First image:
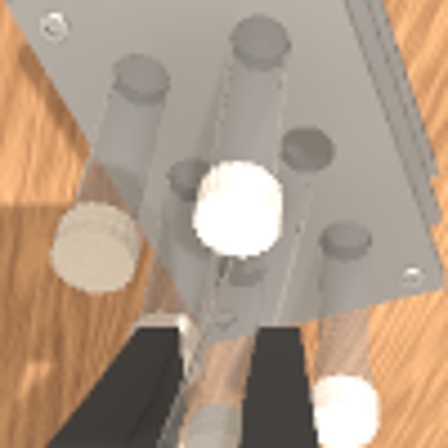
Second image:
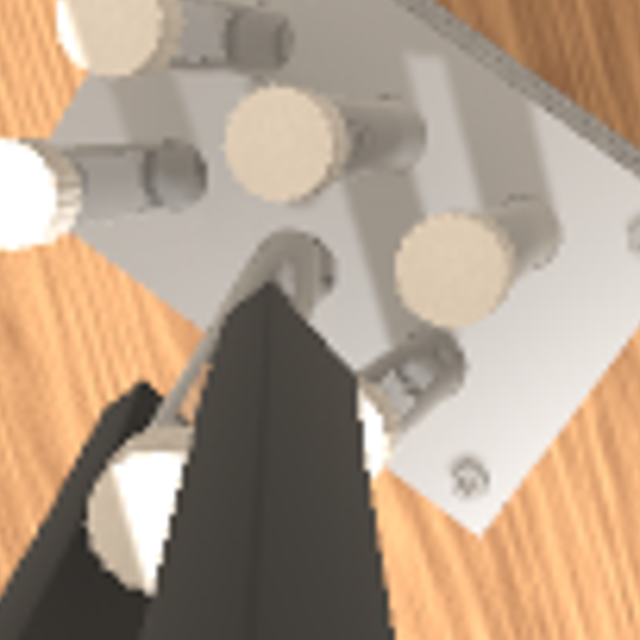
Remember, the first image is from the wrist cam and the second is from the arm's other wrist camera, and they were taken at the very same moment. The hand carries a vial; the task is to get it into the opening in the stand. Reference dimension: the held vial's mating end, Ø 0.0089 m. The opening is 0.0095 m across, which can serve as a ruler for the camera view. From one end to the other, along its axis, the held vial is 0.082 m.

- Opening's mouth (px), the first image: (306, 150)
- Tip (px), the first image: (285, 193)
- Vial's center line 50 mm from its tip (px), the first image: (230, 357)
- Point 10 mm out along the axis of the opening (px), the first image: (304, 185)
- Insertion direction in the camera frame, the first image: [0.00, -0.73, 0.68]
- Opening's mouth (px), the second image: (301, 269)
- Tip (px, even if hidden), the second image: (290, 263)
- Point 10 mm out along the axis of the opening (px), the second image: (277, 278)
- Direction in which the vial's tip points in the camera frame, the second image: [0.02, -0.33, 0.94]
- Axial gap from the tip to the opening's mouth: 11.8 mm
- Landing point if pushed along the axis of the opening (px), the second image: (318, 254)
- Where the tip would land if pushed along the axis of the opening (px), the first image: (288, 151)

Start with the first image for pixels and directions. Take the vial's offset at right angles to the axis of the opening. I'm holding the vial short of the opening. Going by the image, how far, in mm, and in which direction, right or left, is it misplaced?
3.0 mm, left

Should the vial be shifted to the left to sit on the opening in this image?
No

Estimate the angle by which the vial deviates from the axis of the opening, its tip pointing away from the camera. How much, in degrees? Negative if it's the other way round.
+12

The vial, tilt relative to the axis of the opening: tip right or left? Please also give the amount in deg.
Right, 6°
